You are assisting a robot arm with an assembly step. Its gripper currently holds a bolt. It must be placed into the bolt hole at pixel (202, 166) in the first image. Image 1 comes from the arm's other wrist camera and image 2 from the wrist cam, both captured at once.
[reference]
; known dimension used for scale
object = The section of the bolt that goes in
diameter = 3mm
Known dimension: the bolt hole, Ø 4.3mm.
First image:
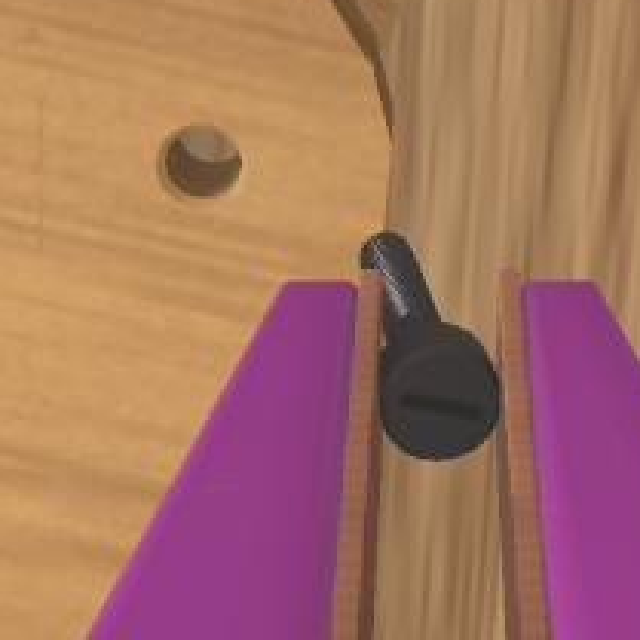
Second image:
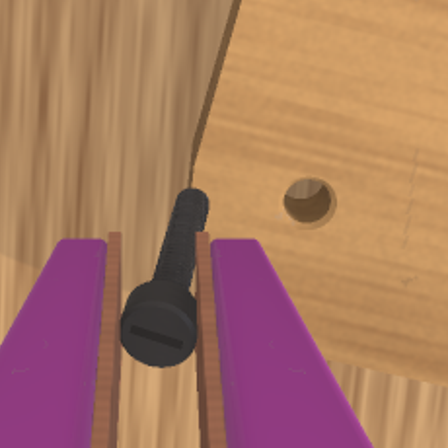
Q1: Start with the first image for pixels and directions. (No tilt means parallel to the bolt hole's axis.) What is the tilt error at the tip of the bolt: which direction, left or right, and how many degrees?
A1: Left, 8.3°
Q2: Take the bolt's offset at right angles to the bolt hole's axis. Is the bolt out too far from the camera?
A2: Yes
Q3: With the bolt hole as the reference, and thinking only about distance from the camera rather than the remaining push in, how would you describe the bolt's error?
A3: Further from the camera than the target
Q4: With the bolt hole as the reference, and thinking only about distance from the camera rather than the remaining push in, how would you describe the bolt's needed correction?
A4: Closer to the camera
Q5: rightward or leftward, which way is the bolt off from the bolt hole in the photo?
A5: rightward
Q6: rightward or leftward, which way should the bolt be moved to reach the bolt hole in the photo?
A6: leftward
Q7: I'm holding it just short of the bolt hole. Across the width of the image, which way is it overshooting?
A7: To the right.
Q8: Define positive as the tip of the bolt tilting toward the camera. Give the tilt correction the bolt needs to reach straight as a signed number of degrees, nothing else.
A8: 6.9
